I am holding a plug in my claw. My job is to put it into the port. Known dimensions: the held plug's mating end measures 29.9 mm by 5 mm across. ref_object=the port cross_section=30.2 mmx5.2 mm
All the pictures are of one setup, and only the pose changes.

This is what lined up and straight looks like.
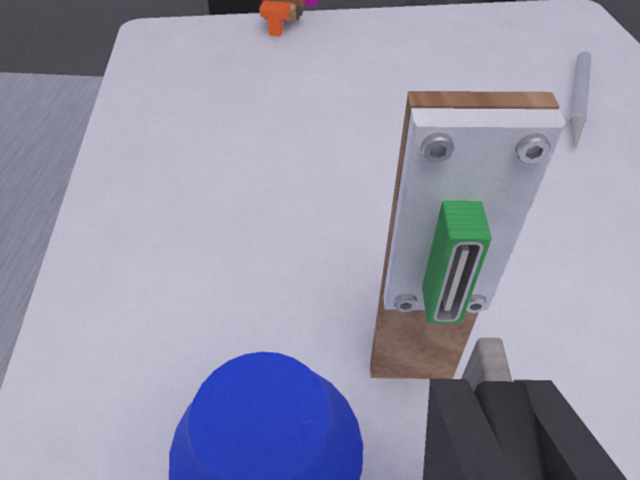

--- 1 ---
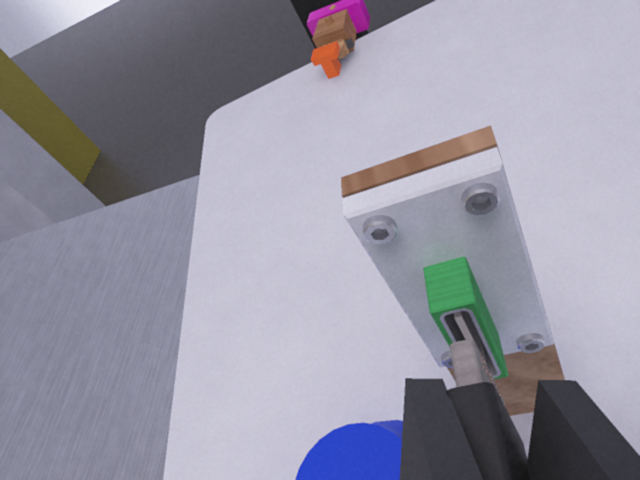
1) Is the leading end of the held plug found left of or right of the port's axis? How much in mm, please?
0.1 mm right

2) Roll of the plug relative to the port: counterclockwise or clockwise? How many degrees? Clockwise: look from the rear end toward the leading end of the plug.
0.0°

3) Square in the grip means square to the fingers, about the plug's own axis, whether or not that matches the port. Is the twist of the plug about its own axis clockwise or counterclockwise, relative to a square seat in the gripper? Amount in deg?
25.6° counterclockwise

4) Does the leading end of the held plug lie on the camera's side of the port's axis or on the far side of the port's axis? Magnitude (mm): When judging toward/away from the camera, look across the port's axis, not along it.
0.1 mm to the camera's side

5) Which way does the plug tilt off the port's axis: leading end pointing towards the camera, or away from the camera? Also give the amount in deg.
0.1° towards

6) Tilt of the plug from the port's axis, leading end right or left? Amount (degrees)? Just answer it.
0.1° left
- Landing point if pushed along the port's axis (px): [472, 347]

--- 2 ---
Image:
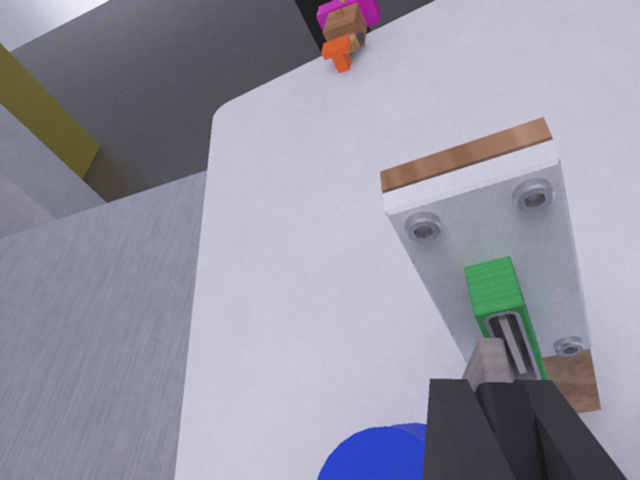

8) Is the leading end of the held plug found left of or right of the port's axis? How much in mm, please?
9.0 mm left

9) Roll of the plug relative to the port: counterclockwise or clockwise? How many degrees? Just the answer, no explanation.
25.2° clockwise

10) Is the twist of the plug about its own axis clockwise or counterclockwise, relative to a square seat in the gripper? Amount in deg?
0.0°

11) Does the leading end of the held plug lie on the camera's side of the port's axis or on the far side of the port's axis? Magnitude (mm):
1.3 mm to the far side

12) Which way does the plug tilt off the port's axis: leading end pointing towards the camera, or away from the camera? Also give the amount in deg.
0.3° towards

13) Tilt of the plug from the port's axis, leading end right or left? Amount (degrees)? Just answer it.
0.3° right
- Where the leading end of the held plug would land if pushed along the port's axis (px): [471, 361]

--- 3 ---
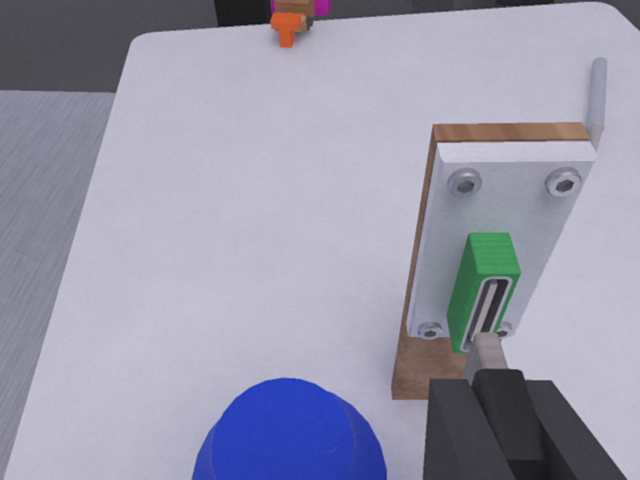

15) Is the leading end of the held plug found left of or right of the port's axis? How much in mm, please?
5.1 mm left

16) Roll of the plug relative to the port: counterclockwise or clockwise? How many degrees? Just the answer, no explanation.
1.4° clockwise

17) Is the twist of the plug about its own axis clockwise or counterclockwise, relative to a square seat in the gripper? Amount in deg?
0.0°

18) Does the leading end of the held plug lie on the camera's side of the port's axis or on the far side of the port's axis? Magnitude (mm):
3.2 mm to the camera's side

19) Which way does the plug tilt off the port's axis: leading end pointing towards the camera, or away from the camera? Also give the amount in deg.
8.4° away

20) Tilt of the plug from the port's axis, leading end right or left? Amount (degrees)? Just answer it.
2.1° left
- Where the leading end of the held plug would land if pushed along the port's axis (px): [460, 313]

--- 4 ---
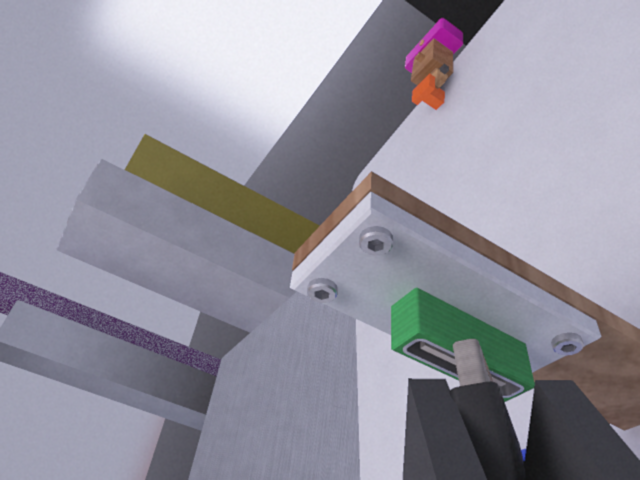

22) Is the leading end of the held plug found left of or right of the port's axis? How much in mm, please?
2.6 mm right

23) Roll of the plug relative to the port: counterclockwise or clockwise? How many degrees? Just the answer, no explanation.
34.8° clockwise

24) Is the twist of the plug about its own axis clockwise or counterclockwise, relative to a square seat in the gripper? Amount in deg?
22.6° counterclockwise

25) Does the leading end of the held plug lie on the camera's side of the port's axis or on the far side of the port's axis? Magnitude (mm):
2.2 mm to the camera's side

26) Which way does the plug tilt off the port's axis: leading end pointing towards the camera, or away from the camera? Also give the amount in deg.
3.8° towards

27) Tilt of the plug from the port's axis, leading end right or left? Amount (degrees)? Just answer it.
3.4° left
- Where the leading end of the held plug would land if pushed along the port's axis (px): [476, 363]

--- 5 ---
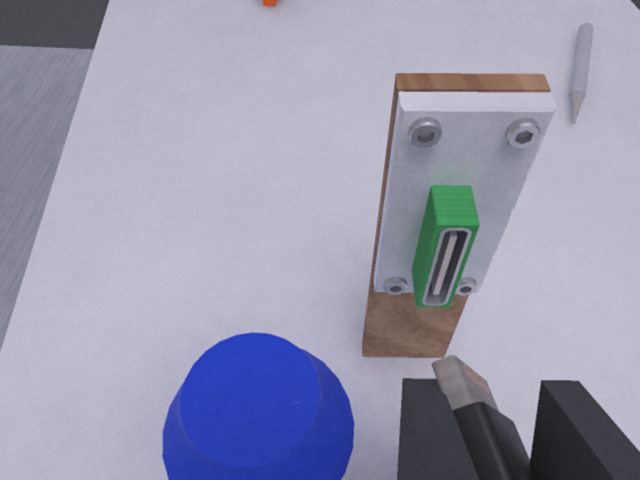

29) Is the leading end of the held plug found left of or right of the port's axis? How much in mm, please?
0.0 mm

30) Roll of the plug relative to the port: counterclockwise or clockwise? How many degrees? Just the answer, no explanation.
28.9° counterclockwise

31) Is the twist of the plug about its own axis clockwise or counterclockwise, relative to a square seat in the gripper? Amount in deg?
28.1° counterclockwise

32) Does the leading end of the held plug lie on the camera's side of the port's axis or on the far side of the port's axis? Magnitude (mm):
0.0 mm

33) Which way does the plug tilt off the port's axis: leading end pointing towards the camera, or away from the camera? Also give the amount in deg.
9.7° towards

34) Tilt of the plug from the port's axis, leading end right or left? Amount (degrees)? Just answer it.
12.1° left
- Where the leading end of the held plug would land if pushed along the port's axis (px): [444, 270]

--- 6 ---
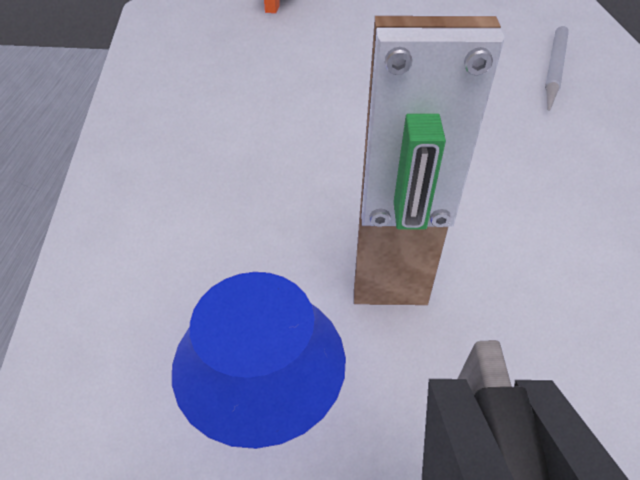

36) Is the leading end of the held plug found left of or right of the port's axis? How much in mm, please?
4.4 mm right

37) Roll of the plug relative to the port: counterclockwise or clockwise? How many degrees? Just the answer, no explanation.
0.0°

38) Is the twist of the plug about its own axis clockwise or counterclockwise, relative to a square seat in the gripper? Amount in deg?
0.1° clockwise

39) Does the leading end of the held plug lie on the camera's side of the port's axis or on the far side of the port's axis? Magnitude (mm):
1.6 mm to the far side

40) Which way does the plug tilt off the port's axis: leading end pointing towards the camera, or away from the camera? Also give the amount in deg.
4.4° towards

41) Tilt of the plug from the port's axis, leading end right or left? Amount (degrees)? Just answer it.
1.7° left
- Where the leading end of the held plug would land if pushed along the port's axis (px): [435, 190]
